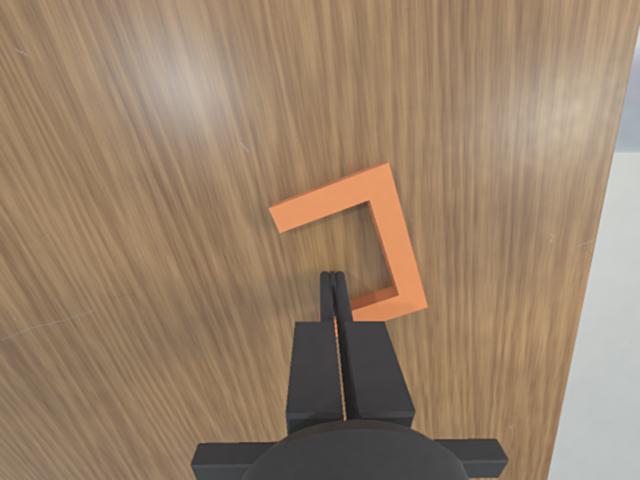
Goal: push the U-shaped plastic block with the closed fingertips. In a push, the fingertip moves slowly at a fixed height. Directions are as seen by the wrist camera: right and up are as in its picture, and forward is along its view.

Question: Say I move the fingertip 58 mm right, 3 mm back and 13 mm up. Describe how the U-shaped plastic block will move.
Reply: It slides, and turns counterclockwise by about 15° (seen from above).

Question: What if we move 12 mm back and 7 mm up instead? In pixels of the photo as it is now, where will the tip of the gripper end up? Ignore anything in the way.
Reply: (332, 277)
